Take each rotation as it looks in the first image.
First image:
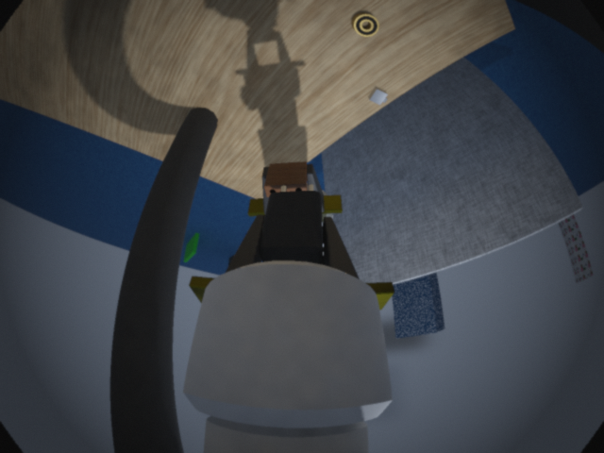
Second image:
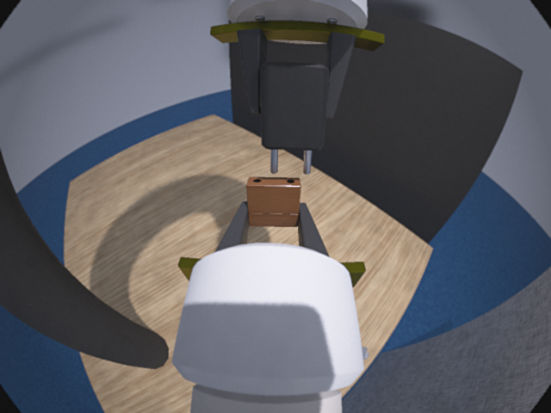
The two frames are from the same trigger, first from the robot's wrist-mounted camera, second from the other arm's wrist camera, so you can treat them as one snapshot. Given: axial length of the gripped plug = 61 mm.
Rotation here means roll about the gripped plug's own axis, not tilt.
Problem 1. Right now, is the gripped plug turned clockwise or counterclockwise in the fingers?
counterclockwise
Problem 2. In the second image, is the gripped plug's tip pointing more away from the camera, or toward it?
away
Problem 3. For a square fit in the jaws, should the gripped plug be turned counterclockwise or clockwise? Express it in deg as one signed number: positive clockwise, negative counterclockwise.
+6.7
